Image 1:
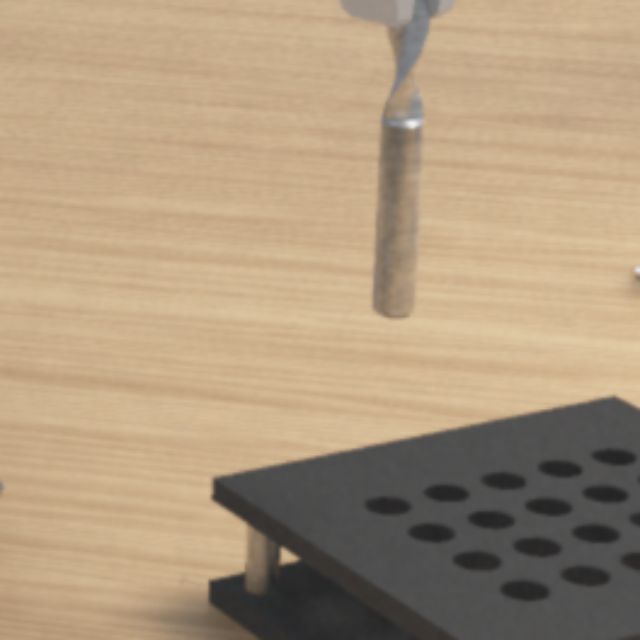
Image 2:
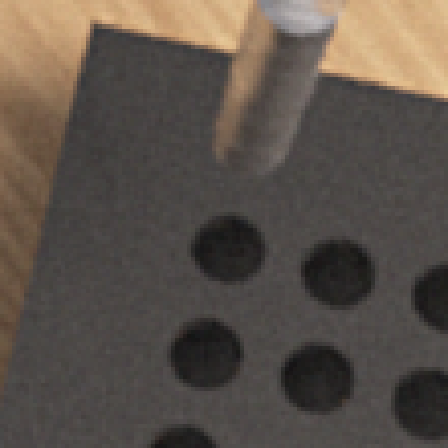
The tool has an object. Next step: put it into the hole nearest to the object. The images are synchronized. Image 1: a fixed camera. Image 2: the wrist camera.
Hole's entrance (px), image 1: (387,505)
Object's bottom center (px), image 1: (393,312)
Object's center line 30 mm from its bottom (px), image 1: (403,102)
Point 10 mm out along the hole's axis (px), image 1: (390,437)
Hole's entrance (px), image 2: (228,248)
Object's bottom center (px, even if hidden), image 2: (249,142)
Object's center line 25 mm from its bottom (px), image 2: (295,7)
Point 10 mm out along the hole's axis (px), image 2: (241,211)
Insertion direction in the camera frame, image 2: [0.00, 0.27, 0.96]
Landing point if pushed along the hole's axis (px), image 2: (209,259)
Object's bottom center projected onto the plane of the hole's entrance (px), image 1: (385,510)
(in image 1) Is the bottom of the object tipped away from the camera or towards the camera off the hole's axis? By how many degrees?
0°
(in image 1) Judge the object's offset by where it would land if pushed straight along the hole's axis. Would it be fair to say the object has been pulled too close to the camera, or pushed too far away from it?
pulled
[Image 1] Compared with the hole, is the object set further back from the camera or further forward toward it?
Further forward
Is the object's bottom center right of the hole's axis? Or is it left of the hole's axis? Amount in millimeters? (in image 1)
0 mm
